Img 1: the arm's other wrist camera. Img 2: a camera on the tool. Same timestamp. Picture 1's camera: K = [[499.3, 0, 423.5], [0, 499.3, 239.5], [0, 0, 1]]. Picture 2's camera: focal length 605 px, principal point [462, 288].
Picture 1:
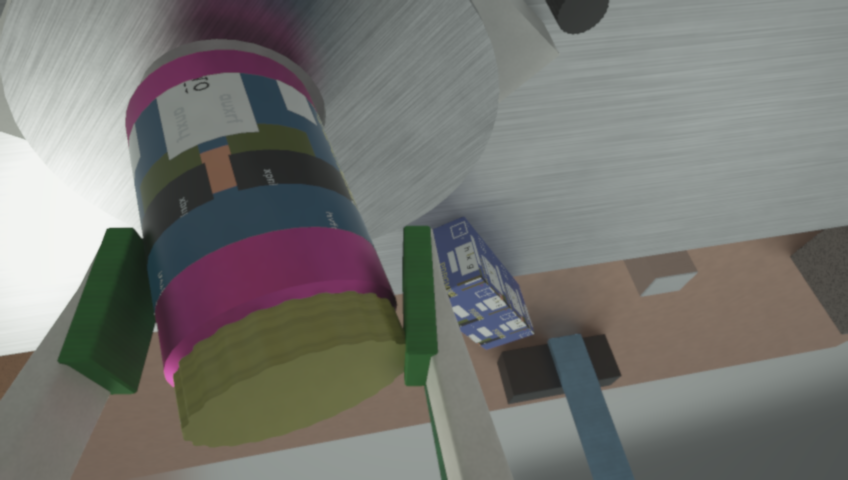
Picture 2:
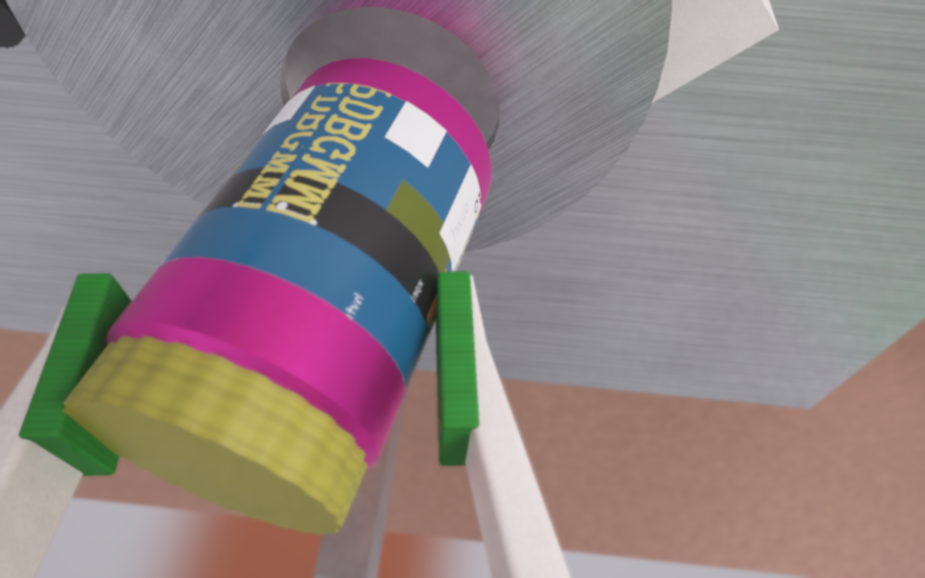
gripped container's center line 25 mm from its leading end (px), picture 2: [356, 213]
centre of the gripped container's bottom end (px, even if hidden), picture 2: [394, 148]
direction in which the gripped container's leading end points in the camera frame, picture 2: [0.31, -0.77, 0.56]
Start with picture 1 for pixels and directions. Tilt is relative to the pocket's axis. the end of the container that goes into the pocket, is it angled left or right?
left
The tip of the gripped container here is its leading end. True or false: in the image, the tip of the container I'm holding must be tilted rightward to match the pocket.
True
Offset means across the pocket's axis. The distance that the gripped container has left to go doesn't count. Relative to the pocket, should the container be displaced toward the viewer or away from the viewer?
Away from the viewer
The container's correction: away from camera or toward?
Away from the camera.
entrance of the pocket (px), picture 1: [237, 115]
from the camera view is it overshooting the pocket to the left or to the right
to the left
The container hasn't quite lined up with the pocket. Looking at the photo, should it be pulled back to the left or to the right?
It should be pulled back to the right.
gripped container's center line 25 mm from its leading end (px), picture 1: [242, 180]
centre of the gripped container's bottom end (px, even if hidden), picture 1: [225, 121]
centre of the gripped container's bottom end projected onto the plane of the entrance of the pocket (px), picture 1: [226, 103]
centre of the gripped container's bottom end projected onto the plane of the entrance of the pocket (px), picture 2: [399, 127]
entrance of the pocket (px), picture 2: [390, 110]
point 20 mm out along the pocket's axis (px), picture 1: [236, 160]
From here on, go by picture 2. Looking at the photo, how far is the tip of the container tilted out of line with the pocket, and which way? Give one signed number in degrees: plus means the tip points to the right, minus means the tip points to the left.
12°
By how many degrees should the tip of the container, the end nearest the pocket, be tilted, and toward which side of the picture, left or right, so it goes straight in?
12° to the left
